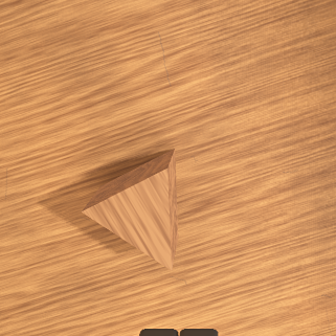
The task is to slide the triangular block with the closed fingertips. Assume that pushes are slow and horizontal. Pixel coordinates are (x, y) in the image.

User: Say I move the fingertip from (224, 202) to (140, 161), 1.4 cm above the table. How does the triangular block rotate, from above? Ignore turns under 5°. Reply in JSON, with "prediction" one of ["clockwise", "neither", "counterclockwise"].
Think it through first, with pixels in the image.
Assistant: In the image, it goes mostly left.
The center of mass is at (146, 203). Projected to the push's height, it's at (148, 199).
The push's line passes above the center of mass.
Pushing left, above the center of mass, turns it counterclockwise.
Answer: {"prediction": "counterclockwise"}
